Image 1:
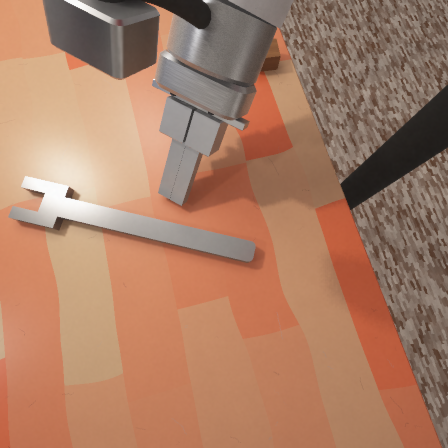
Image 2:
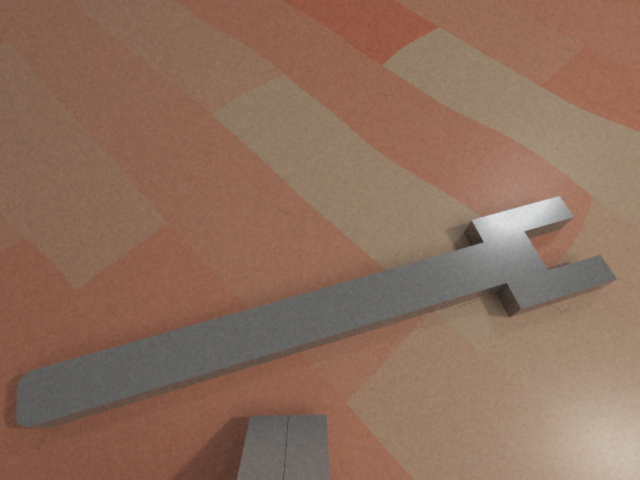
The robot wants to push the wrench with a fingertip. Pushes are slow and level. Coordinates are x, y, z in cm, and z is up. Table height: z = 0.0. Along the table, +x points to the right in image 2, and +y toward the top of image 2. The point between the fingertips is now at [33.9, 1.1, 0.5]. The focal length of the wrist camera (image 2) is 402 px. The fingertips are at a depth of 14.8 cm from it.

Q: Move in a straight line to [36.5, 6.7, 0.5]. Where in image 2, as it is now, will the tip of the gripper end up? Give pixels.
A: [354, 285]

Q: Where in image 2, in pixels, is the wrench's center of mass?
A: [356, 306]

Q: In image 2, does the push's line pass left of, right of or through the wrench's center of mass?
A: Left of it

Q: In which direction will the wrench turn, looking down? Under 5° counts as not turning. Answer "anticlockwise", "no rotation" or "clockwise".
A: clockwise

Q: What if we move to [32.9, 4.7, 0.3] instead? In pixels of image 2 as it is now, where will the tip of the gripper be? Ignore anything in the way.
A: [268, 331]

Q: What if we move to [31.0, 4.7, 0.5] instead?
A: [221, 330]

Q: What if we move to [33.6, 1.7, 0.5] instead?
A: [281, 410]
